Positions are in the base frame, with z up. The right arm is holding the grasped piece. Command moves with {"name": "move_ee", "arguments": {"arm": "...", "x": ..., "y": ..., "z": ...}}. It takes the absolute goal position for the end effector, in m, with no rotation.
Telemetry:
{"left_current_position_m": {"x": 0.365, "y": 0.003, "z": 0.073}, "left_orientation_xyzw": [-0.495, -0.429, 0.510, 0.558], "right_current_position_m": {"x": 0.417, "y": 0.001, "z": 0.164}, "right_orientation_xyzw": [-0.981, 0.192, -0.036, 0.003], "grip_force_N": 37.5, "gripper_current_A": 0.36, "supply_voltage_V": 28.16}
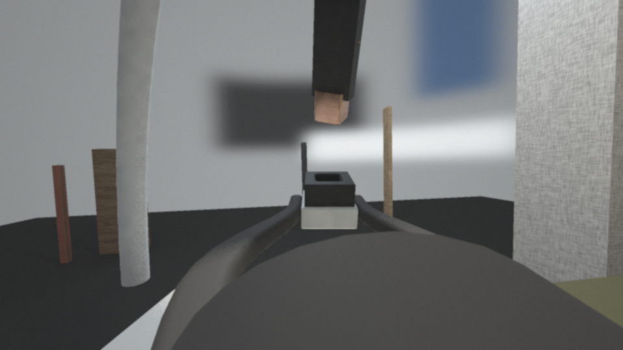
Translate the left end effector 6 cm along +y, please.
{"name": "move_ee", "arguments": {"arm": "left", "x": 0.365, "y": 0.063, "z": 0.073}}
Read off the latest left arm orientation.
[-0.495, -0.429, 0.510, 0.558]
